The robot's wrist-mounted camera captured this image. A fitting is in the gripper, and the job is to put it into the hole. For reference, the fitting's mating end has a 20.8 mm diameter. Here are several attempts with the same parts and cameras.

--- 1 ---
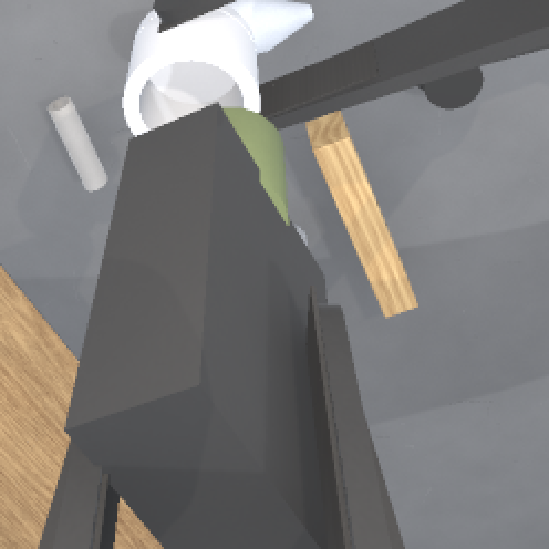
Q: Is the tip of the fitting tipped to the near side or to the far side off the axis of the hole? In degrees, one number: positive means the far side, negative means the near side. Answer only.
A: -1

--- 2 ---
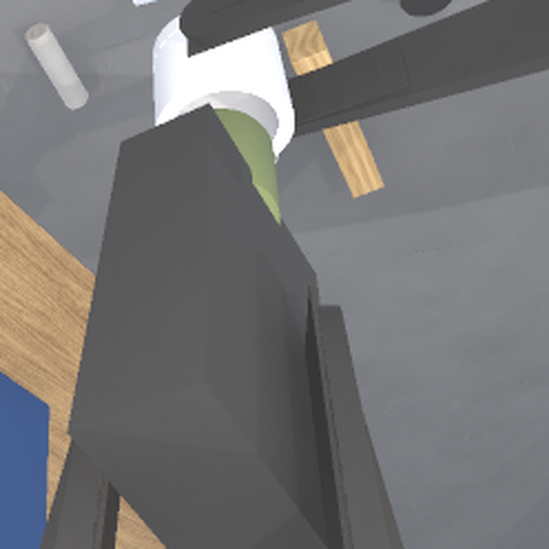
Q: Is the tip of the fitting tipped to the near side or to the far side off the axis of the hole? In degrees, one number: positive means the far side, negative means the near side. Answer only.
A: +13

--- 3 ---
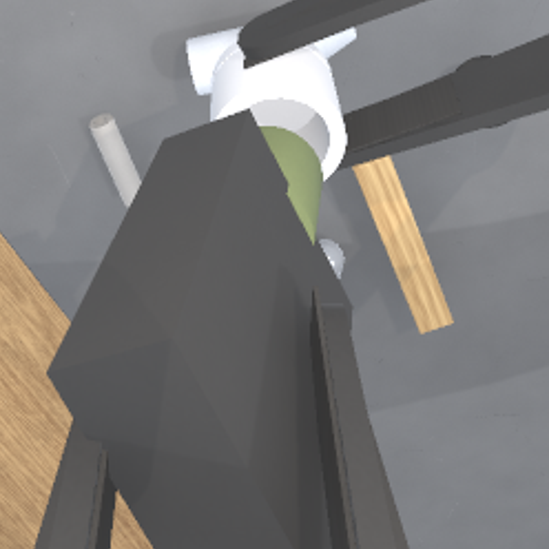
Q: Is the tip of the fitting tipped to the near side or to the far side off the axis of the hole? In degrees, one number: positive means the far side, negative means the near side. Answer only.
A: +7

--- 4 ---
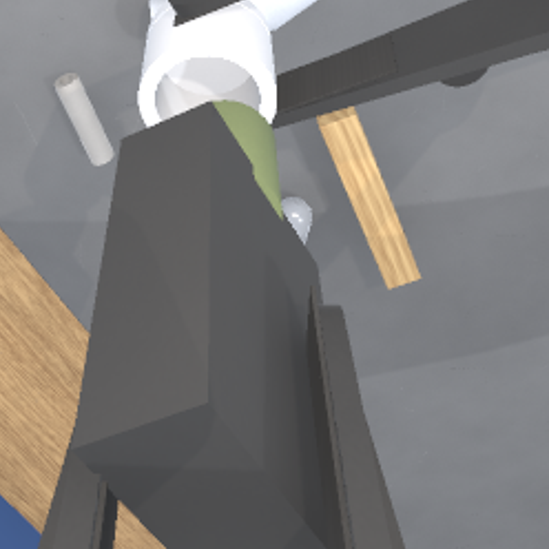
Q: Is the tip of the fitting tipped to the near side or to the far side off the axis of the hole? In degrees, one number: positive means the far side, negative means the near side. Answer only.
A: 0

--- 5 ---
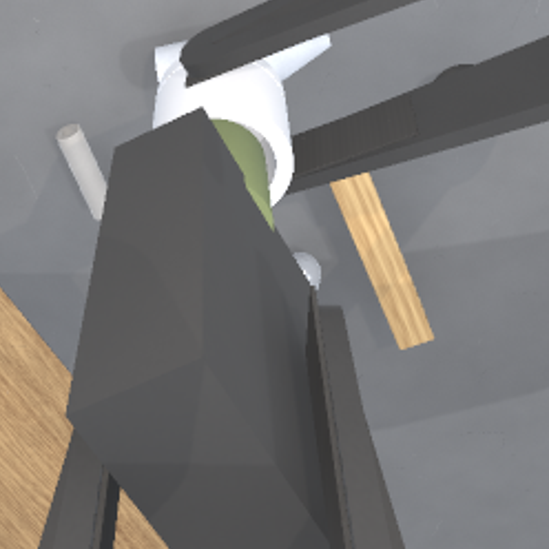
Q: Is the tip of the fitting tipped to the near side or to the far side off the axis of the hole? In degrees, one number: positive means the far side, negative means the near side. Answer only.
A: +4

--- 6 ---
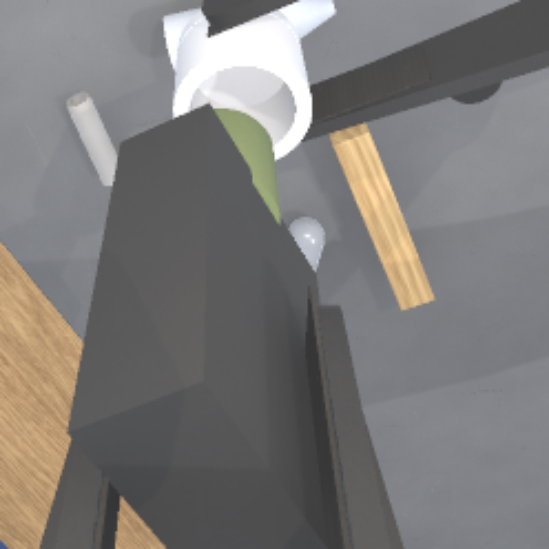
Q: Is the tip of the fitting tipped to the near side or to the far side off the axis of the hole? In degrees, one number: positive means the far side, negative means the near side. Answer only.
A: +1

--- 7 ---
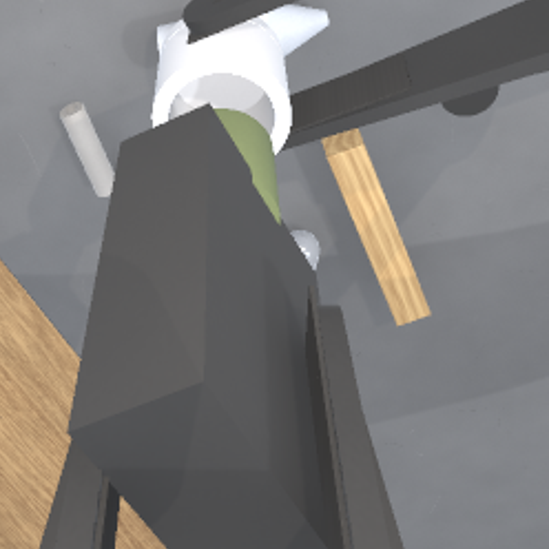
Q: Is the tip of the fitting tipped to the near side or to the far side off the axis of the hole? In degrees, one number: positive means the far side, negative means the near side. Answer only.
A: 0
